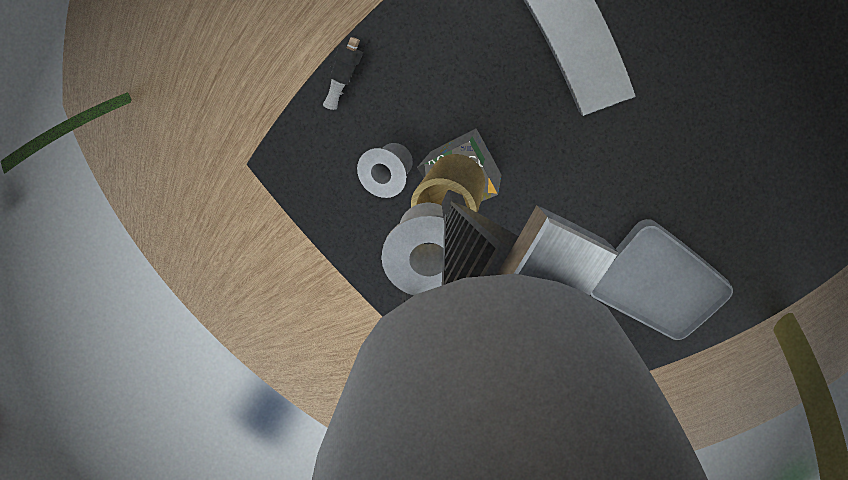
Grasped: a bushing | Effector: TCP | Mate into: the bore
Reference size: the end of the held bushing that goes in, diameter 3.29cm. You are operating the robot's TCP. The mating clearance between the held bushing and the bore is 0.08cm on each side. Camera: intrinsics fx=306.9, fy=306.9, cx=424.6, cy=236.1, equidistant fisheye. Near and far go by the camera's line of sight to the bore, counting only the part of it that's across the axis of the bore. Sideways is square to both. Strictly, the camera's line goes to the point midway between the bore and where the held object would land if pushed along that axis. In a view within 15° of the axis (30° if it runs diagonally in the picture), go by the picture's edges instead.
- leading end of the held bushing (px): (428, 229)
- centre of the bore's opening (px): (442, 209)
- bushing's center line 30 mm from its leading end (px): (428, 256)
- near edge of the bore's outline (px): (454, 187)
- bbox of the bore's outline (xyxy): [416, 184, 470, 232]
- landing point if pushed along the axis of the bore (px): (438, 210)
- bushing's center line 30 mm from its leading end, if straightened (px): (411, 262)

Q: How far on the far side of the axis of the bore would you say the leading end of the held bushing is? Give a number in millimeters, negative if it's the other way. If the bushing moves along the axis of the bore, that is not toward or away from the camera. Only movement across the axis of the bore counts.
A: +2

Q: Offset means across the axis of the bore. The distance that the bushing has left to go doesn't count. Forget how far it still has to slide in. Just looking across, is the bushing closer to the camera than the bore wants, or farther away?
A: farther away

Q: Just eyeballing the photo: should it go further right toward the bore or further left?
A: It should go further right.

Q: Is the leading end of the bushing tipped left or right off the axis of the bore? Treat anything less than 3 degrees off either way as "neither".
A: left

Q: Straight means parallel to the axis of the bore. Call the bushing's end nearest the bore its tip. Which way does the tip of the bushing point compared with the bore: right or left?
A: Left

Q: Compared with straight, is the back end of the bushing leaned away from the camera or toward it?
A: Toward the camera

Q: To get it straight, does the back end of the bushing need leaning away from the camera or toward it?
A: Away from the camera
